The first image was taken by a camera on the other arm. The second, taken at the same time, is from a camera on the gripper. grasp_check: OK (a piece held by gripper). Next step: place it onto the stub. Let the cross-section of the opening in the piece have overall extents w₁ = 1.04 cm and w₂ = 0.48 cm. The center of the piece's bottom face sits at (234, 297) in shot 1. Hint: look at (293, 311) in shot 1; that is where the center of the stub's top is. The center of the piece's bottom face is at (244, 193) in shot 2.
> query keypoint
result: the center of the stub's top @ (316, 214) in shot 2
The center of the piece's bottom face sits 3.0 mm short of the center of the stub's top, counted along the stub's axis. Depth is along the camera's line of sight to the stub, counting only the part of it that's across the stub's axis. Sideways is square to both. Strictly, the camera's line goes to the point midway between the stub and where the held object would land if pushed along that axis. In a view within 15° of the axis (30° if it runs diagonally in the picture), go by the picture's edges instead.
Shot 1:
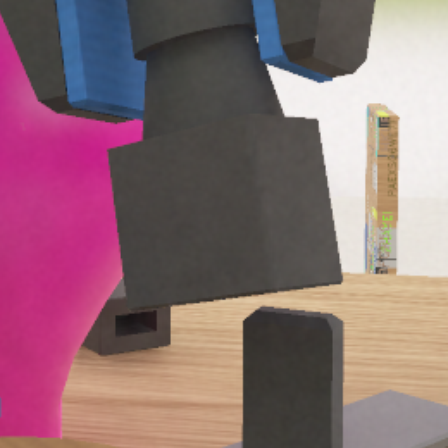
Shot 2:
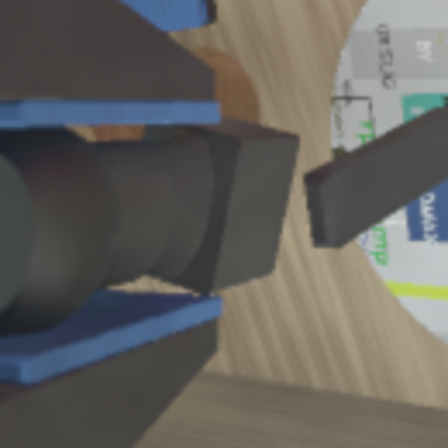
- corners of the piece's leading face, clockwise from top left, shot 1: (123, 312), (275, 291), (347, 283), (200, 302)
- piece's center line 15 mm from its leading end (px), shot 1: (213, 148)
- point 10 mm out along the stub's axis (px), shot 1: (294, 216)
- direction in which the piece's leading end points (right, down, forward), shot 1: [0.13, 0.98, -0.16]
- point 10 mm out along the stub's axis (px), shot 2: (271, 239)
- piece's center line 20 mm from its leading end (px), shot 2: (161, 206)
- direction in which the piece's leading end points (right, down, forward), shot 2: [0.38, 0.02, 0.92]
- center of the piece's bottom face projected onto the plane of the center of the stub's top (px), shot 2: (257, 187)
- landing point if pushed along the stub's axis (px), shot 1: (234, 327)

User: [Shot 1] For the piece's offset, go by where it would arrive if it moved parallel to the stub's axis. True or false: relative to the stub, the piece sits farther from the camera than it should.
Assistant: False

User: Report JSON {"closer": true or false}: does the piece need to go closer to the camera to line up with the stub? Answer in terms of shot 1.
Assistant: {"closer": false}

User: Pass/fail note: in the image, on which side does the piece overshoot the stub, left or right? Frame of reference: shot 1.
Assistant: Left

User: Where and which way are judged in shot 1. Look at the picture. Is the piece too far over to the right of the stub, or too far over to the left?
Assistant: left

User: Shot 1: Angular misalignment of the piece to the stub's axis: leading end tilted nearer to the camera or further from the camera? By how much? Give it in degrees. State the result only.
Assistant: nearer, 13.5°

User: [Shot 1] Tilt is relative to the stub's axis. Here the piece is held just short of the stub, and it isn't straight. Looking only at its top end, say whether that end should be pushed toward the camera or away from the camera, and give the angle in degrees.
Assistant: Toward the camera, 13.5°

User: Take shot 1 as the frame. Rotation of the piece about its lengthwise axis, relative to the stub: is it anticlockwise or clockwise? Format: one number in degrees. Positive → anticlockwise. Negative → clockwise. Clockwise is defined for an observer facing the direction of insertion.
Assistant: -13.5

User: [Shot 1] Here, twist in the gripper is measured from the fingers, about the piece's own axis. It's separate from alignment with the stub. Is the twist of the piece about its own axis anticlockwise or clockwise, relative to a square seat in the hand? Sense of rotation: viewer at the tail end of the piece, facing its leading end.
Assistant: clockwise

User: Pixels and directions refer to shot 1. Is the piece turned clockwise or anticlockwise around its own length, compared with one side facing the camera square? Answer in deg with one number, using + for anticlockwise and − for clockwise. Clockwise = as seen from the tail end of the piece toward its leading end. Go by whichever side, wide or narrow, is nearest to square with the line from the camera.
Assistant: -35.8

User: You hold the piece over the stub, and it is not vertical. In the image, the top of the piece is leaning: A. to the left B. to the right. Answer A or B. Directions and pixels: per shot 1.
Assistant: A

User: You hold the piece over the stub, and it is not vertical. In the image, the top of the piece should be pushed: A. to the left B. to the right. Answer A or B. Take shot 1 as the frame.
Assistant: B

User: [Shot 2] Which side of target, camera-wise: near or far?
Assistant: Far.

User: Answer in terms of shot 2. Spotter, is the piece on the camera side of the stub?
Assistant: No
